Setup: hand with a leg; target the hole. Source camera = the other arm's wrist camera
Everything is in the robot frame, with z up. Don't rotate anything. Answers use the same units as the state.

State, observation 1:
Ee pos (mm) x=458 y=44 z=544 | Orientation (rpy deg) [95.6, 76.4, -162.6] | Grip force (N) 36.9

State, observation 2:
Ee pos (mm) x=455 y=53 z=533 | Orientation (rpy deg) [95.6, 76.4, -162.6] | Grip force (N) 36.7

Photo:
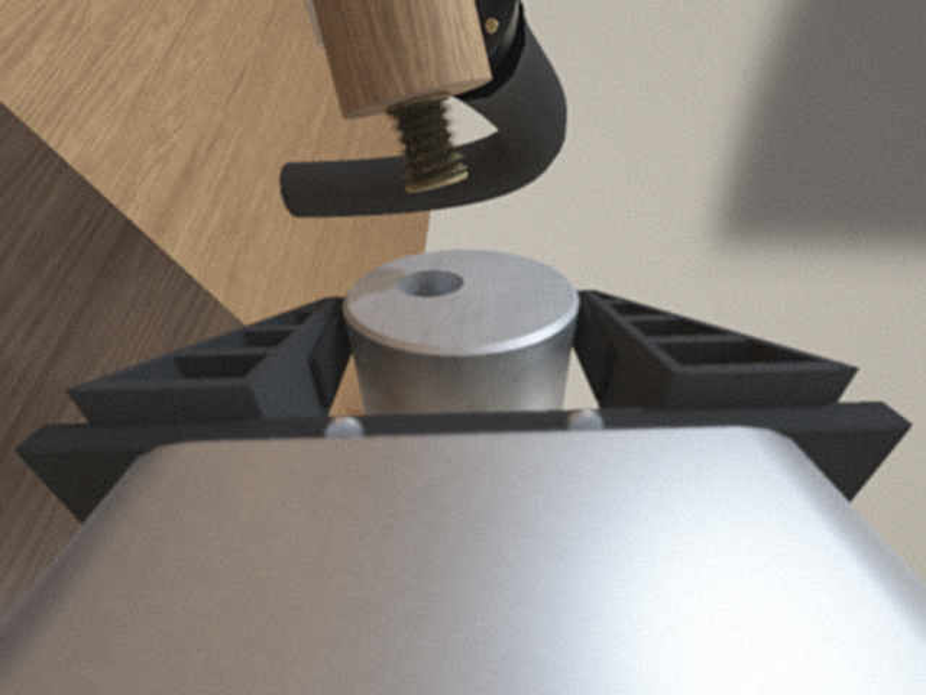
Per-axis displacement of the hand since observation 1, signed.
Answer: x=-3 y=9 z=-11
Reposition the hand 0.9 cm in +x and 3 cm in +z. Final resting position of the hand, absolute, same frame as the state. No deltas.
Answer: x=464 y=53 z=563
